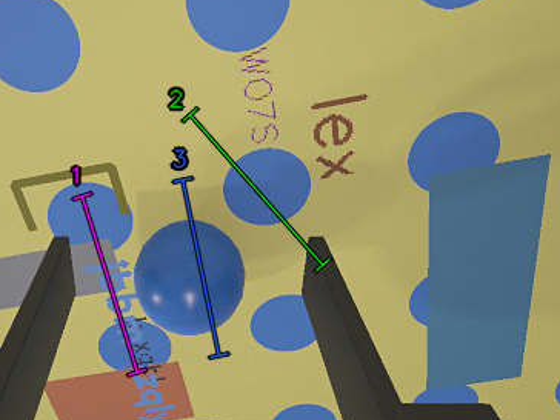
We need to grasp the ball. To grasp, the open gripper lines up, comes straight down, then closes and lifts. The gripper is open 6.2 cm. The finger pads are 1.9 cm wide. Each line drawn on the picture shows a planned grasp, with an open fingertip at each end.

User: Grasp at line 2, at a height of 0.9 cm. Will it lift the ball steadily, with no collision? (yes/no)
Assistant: no
